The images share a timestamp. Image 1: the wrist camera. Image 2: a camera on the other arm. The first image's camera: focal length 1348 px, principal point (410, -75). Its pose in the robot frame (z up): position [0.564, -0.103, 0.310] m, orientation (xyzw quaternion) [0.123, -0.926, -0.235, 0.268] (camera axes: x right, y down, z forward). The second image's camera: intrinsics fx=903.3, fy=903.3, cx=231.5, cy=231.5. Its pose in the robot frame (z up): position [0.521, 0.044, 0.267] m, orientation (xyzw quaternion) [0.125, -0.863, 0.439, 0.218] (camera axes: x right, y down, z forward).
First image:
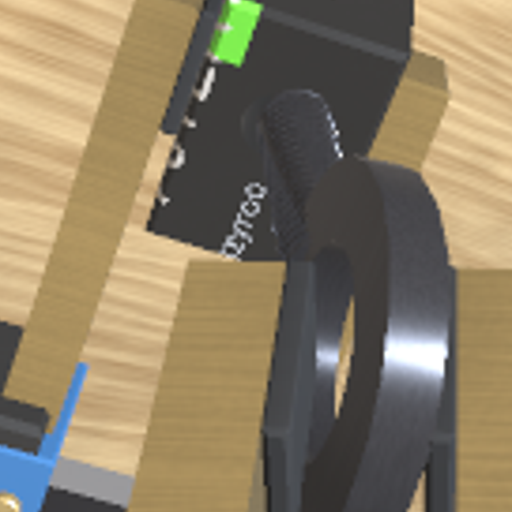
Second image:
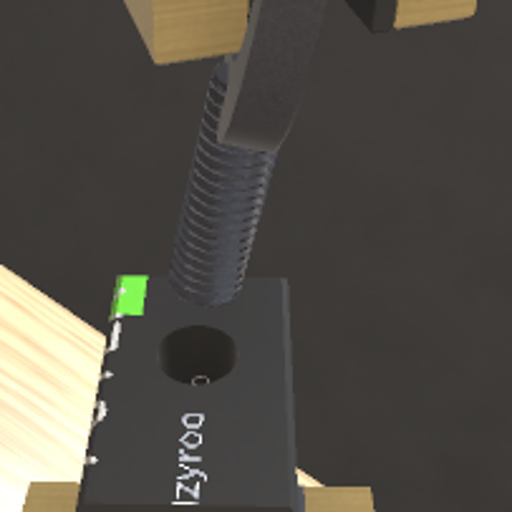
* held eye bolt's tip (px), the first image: (294, 119)
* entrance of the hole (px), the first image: (280, 128)
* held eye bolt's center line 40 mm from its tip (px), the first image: (355, 405)
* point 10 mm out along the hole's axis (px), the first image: (269, 183)
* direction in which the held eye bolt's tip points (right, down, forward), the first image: [-0.19, -0.41, 0.89]
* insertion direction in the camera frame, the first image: [0.03, -0.43, 0.90]
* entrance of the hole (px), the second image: (197, 353)
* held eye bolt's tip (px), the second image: (203, 285)
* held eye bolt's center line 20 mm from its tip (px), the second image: (243, 119)
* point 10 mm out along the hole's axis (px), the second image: (195, 282)
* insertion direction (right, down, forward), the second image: [0.00, 0.79, 0.62]
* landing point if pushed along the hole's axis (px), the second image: (203, 320)
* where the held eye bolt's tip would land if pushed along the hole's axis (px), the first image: (300, 92)
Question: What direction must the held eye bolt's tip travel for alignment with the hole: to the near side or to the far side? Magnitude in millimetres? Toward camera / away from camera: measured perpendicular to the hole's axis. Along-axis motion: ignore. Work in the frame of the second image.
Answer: near side, 5 mm
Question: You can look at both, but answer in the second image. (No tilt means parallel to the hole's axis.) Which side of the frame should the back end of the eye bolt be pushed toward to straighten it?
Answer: Left
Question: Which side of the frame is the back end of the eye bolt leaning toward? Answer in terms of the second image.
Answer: Right
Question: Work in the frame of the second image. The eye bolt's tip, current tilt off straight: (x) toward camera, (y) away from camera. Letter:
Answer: x
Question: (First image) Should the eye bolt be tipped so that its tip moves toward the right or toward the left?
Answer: Its tip should move toward the right.
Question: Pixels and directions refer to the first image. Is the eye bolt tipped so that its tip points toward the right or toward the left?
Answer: Its tip points toward the left.
